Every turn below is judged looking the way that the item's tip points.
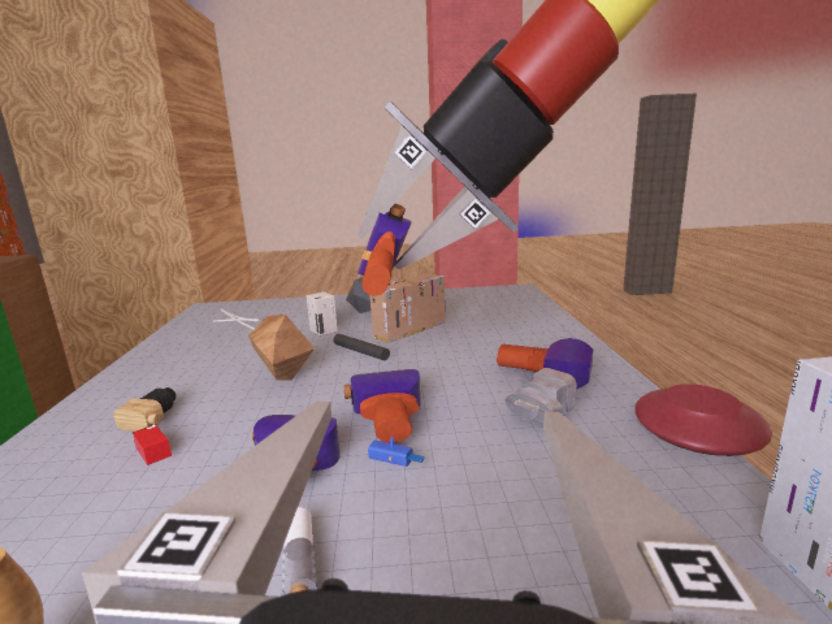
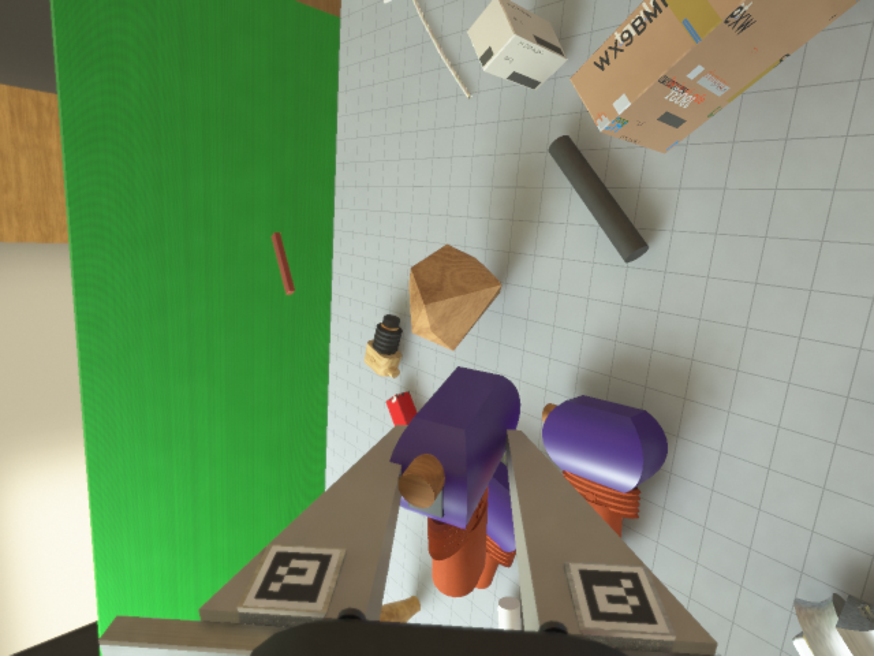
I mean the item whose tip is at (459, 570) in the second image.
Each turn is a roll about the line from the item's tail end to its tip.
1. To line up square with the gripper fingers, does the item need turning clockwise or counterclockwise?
counterclockwise

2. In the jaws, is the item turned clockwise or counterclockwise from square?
clockwise

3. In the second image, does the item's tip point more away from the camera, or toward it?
away
